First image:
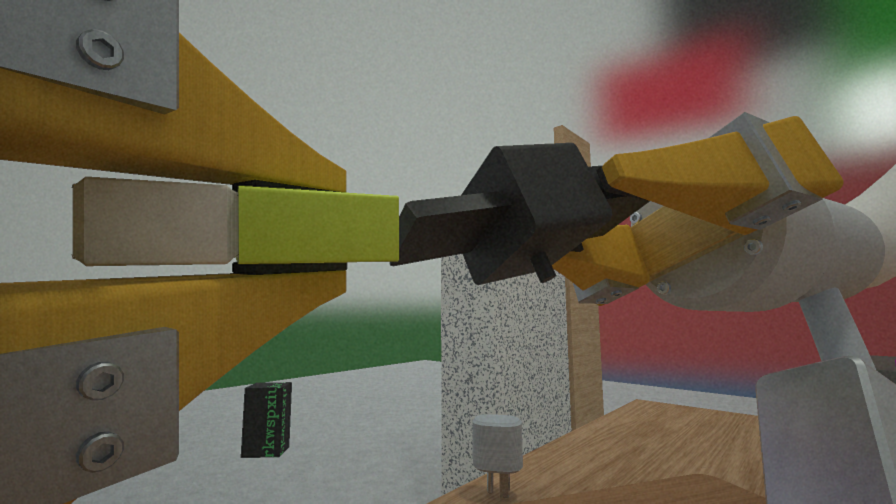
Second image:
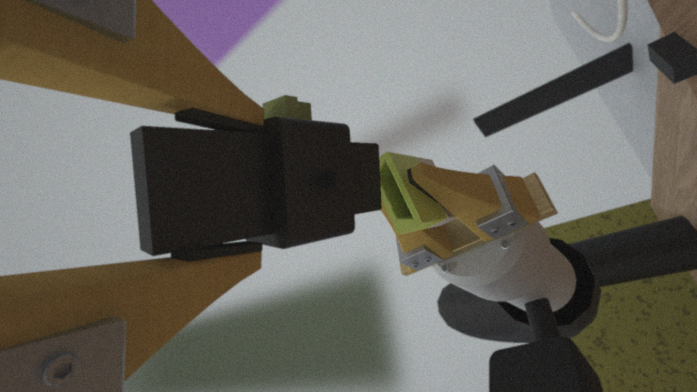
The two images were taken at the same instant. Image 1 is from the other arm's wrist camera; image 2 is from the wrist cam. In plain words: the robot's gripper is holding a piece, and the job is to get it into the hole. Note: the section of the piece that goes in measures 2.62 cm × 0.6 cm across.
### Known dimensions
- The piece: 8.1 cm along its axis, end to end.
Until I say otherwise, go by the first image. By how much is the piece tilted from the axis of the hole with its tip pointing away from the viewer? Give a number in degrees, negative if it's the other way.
0
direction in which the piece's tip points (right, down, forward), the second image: [0.71, -0.08, 0.70]
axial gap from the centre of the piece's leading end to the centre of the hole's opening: 8.9 mm
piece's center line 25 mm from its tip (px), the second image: [327, 180]
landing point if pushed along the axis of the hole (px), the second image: [386, 177]
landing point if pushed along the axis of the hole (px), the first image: [363, 233]
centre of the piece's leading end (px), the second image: [374, 177]
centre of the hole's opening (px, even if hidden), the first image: [372, 231]
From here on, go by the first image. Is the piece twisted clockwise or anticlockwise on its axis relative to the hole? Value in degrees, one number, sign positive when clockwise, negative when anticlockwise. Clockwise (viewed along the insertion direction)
27
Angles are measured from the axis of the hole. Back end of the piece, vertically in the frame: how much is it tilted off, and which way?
9°, up
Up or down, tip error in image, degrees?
Down 9°
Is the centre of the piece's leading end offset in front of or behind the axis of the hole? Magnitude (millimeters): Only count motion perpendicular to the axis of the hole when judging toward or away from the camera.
7.0 mm behind
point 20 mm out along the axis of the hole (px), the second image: [365, 192]
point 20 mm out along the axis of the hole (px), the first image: [451, 233]
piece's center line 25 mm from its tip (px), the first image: [483, 221]
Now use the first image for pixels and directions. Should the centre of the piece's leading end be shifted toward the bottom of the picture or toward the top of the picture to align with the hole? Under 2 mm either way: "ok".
ok
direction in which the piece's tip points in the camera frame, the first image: [-0.87, 0.15, -0.46]
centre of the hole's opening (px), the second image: [392, 192]
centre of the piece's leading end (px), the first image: [398, 234]
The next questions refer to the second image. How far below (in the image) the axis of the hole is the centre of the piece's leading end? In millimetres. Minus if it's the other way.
-6.2
